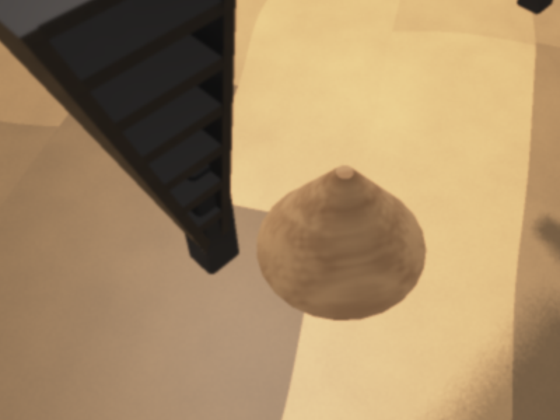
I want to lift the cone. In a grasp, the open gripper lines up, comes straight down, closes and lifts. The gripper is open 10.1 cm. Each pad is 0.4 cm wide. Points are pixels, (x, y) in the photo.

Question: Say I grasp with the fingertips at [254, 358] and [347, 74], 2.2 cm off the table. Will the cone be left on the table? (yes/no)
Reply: yes
